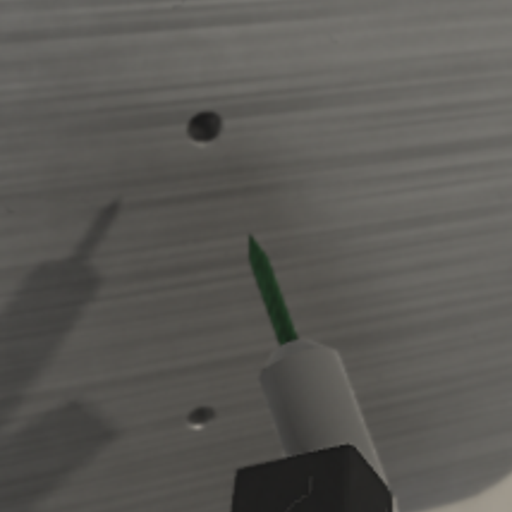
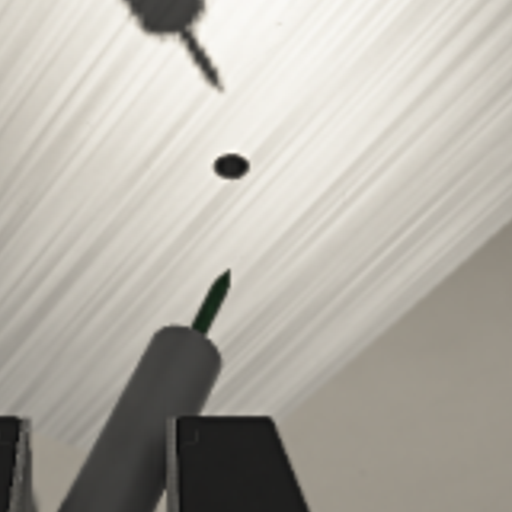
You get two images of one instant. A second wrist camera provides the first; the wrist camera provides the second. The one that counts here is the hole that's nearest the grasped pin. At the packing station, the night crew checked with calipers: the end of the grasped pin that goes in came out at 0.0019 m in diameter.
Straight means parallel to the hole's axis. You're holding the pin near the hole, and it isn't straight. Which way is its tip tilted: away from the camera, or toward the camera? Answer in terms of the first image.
toward
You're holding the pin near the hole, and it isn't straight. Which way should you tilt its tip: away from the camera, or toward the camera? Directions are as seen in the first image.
away
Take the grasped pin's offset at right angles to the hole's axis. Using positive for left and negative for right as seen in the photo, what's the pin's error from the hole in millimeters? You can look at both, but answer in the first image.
+1 mm
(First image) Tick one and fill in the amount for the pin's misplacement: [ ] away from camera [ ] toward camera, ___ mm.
Away from camera, 1 mm
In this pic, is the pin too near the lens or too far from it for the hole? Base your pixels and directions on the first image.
Too far
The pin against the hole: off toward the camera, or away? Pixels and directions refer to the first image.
away
